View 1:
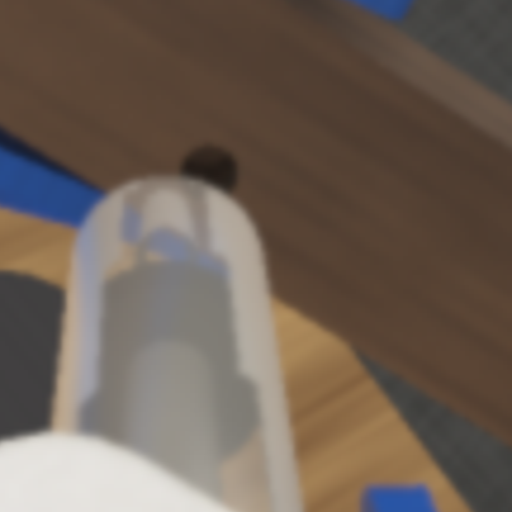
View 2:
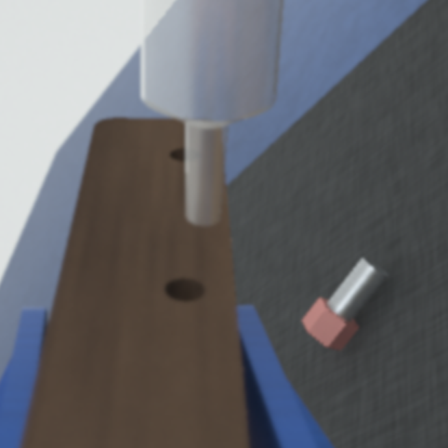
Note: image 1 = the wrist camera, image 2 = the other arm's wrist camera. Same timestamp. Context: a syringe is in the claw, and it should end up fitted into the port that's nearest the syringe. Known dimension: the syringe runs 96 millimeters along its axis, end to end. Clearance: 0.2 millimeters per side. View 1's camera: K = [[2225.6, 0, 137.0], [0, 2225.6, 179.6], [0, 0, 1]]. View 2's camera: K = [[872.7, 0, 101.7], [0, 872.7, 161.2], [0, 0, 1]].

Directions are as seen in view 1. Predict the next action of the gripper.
Move the syringe 3.9 mm to the right. Then guide it straight in.
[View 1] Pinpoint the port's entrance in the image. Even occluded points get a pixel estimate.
[209, 173]
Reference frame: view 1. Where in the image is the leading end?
[165, 211]
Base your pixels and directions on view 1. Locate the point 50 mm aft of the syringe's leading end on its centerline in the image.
[170, 437]
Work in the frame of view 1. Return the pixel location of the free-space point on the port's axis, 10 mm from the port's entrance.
[212, 204]
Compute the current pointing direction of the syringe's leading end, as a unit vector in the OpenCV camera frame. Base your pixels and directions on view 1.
[0.01, -0.27, 0.96]
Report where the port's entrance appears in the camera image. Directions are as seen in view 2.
[184, 289]
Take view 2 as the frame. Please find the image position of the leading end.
[203, 217]
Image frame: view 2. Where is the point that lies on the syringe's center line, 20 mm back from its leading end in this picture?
[209, 58]
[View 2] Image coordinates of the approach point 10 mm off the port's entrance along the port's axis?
[186, 223]
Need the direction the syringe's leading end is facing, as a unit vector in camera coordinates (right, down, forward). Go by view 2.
[0.02, 0.89, 0.45]
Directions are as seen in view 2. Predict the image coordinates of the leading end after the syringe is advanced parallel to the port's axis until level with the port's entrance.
[200, 305]
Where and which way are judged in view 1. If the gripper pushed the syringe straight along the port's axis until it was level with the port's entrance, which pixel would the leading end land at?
[165, 171]
